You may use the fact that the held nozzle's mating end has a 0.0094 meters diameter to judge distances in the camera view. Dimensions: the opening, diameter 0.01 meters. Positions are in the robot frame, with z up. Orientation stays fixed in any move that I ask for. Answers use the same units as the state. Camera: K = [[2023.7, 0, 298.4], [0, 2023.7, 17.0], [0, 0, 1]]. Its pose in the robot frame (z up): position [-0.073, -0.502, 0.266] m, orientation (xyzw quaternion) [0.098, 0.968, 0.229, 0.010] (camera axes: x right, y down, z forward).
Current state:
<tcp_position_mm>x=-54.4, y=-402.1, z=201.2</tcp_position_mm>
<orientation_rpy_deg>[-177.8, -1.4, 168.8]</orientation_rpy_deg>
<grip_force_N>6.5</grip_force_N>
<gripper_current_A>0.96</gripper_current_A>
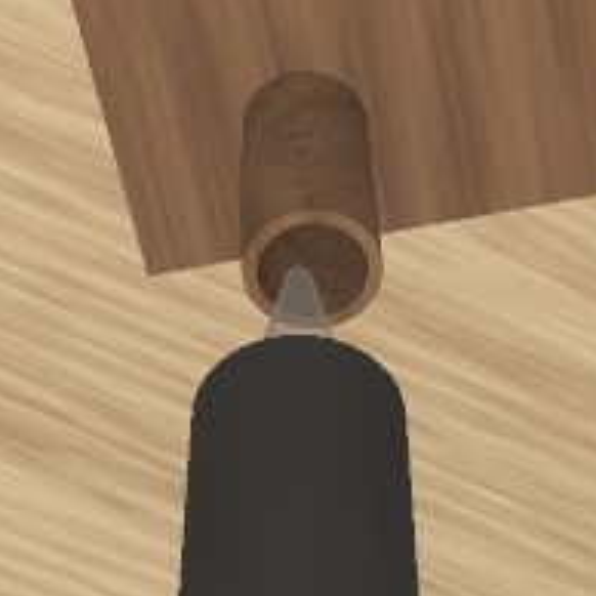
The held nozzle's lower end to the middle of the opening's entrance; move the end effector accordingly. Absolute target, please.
x=-55.1, y=-398.8, z=195.9
